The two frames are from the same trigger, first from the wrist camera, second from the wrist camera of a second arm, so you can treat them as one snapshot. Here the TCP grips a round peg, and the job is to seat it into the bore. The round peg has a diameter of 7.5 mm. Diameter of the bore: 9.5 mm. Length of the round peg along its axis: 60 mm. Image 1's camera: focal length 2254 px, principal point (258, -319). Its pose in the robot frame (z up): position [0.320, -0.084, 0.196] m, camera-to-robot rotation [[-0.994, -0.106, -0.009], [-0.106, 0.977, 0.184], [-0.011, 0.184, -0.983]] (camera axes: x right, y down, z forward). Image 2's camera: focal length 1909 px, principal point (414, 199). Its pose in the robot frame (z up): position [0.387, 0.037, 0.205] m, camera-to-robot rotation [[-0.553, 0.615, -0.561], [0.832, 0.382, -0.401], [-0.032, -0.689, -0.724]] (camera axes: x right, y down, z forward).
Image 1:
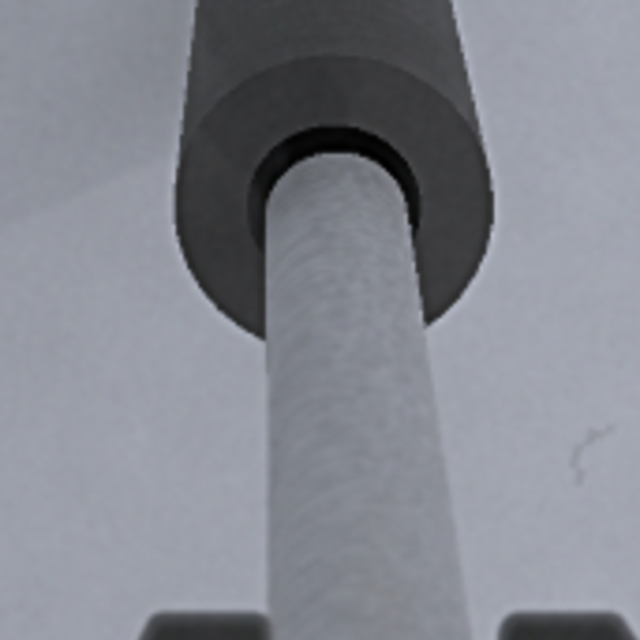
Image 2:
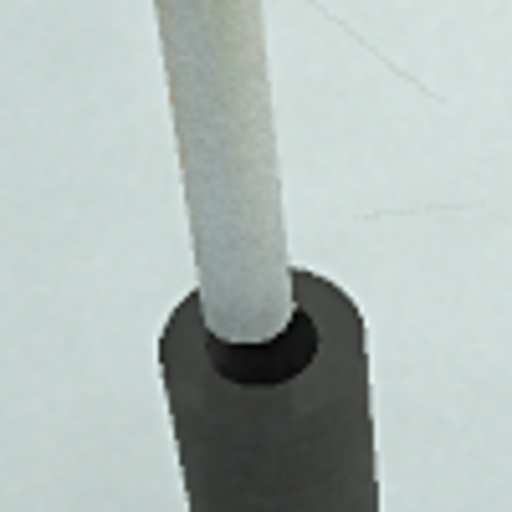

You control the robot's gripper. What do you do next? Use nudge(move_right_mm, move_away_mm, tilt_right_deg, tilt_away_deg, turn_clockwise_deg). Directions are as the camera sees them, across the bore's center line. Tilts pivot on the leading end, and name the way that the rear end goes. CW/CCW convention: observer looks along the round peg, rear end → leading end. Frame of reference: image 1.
nudge(-0.1, 1.0, -1, 0, 0)
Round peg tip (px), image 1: (336, 219)
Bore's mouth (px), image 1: (333, 207)
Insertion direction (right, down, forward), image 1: [0.01, -0.18, 0.98]
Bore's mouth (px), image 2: (262, 342)
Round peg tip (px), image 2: (248, 309)
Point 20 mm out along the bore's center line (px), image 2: (238, 176)
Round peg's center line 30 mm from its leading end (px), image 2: (212, 35)
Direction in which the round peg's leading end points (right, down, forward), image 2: [0.02, 0.69, 0.72]
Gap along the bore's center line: 4 mm
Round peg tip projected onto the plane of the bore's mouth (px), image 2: (252, 338)
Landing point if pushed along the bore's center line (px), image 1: (334, 190)
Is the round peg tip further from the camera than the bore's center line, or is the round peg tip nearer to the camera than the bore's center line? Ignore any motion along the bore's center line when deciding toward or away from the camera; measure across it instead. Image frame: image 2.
Further
